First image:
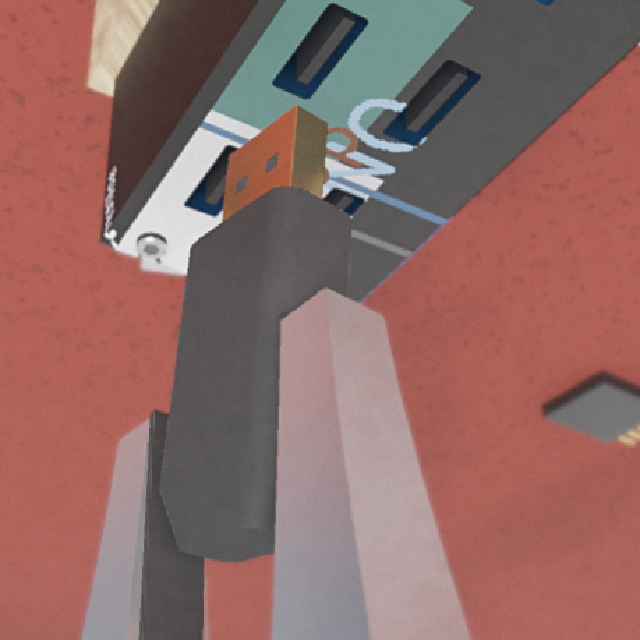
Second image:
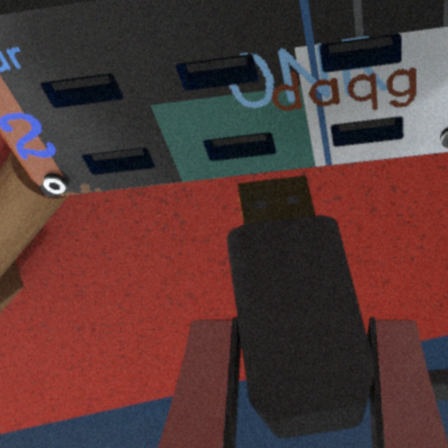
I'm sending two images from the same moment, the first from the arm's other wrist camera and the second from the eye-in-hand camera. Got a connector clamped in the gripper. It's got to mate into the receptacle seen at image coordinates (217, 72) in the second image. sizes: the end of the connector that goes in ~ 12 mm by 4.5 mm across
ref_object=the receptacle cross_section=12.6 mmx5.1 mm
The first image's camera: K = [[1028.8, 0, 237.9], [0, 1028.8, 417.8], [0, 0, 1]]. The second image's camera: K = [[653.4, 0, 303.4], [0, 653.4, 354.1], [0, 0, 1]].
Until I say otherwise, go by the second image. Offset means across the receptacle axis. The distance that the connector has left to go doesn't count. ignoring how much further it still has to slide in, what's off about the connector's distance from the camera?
it's too far
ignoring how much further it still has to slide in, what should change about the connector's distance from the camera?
make it closer
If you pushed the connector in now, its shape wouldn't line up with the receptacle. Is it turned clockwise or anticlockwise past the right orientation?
It's turned clockwise past it.
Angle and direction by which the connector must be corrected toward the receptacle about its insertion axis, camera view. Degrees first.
9° counterclockwise
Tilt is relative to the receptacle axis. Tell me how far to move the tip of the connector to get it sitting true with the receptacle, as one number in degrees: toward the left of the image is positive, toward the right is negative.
-9°
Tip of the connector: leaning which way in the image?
Left
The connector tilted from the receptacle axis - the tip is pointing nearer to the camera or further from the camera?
Further
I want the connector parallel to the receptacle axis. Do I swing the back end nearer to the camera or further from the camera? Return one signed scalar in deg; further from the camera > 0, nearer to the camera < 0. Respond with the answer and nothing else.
2
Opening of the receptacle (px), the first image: x=430, y=105
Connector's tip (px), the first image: x=277, y=138
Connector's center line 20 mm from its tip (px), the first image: x=262, y=300
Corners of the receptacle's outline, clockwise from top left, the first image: x=447, y=58, x=483, y=75, x=415, y=148, x=380, y=133
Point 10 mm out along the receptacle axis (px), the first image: x=439, y=169
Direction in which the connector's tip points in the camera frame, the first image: [0.09, -0.92, 0.38]
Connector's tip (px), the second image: x=272, y=187
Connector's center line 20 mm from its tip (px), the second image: x=290, y=277
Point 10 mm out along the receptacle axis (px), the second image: x=213, y=115
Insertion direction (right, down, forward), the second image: [0.00, -0.86, 0.51]
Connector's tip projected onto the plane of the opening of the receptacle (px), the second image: x=273, y=152
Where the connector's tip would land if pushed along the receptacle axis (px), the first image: x=275, y=82
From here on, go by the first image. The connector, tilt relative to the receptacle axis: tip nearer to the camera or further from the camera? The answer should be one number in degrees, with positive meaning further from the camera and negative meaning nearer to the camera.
-7
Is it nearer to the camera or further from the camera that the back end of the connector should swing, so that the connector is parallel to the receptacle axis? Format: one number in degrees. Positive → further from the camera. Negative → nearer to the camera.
-7
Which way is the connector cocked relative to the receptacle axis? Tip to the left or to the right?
Right
